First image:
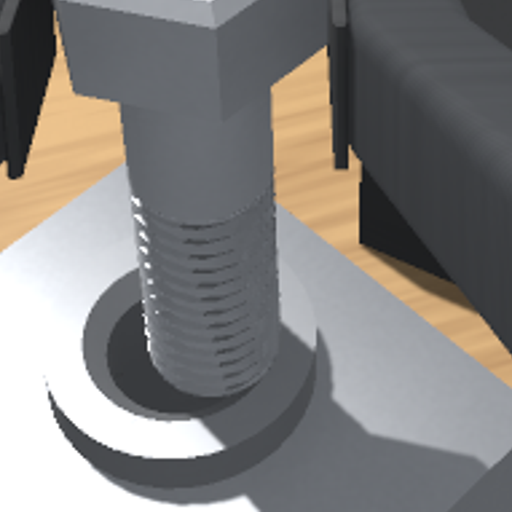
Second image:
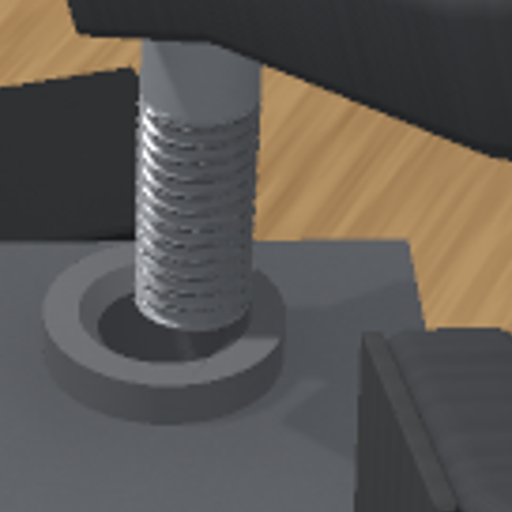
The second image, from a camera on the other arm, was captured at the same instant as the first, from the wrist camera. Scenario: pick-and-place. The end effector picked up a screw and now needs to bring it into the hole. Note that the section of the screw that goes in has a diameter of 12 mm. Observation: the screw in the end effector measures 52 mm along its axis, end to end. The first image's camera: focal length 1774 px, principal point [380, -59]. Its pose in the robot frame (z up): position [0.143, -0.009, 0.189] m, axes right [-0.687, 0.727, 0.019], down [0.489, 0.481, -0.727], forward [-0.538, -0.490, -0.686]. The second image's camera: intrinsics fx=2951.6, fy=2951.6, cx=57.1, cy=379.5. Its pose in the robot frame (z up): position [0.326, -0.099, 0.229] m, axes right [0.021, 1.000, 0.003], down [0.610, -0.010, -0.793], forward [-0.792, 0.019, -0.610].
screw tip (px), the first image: [214, 342]
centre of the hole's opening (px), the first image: [179, 336]
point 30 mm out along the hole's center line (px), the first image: [156, 115]
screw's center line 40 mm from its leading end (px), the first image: [190, 32]
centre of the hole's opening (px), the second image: [164, 311]
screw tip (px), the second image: [192, 300]
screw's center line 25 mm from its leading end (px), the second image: [200, 88]
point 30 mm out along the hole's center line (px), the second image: [172, 54]
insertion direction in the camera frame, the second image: [0.00, 0.79, 0.61]
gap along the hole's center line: 0 mm
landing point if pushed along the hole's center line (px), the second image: [192, 301]
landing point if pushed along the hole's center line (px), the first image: [214, 343]

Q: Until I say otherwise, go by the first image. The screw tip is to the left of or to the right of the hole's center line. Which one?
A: right

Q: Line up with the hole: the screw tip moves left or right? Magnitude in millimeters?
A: left, 3 mm

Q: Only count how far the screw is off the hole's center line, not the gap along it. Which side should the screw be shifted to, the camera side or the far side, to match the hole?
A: The far side, 1 mm.
